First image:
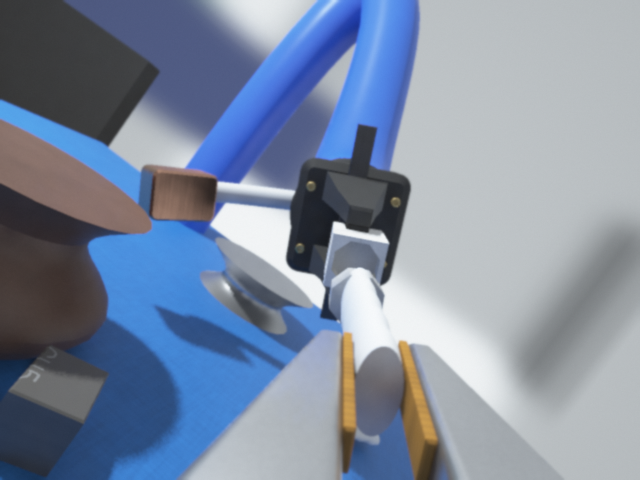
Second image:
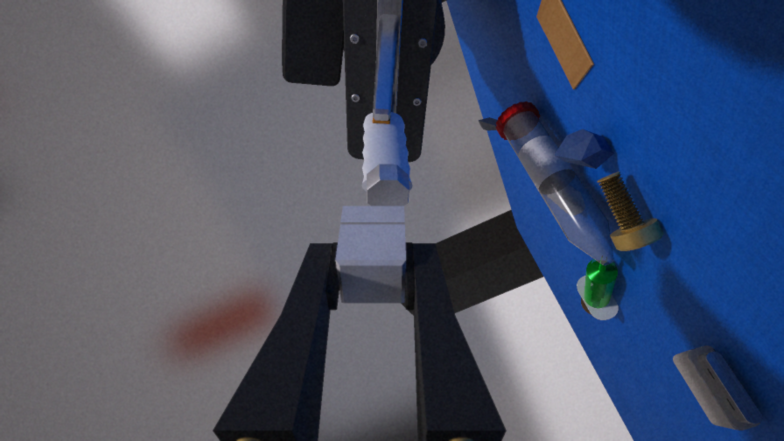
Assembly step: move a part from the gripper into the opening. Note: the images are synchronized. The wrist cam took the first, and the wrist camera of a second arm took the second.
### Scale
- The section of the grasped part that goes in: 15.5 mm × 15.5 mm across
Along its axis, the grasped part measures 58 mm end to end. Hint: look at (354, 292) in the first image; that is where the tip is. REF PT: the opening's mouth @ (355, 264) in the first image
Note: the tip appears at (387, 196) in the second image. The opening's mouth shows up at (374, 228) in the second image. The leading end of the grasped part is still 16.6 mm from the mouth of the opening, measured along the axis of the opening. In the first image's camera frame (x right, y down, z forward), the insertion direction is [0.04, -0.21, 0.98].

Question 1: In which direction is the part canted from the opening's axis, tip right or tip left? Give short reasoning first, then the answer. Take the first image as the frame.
Tip at (354, 292)
50 mm back along its center line: (372, 368)
If it were straight, that would be at (366, 377)
The difference has a component of 7.1 px right
At about 5.11 px/mm, that's 7.1 / 5.11 = 1.4 mm
Its rear end leans asin(1.4 / 50) = 2° that way, so its tip points left
=> left

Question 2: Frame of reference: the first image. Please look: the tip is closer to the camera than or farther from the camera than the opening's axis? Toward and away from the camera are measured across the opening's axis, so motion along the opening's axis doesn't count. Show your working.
The first image: tip at (354, 292), opening at (355, 264)
The second image: tip at (387, 196), opening at (374, 228)
Let g be the gap along the axis, d the offset away from the first image's camera, and s the offset to the right in the first image
s ≈ -1.7 mm
In the first image it looks 8.4 mm out along the axis: 0.27 g + 0.96 d + 0.02 s = 8.4
In the second image it looks 11.8 mm out along the axis: 0.69 g - 0.21 d - 0.7 s = 11.8
Solving: g = 16.6 mm, d = 4.1 mm
=> farther

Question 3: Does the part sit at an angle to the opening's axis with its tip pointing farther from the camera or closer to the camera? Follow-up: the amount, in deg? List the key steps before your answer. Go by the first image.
If it were straight, the part would be seen about 20° from end-on
It's seen about 18° from end-on
Its rear end leans 20 - 18 = 2° closer to the camera, so its tip points farther from the camera
=> 2° farther
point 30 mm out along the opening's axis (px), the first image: (360, 293)
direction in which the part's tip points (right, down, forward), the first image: [0.01, -0.18, 0.98]
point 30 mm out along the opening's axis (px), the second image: (376, 175)
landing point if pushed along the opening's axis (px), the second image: (387, 228)
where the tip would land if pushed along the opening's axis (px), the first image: (352, 276)

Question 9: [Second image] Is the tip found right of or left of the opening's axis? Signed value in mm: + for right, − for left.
4.4

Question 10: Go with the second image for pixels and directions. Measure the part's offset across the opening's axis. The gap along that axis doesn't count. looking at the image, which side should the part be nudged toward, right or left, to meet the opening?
left
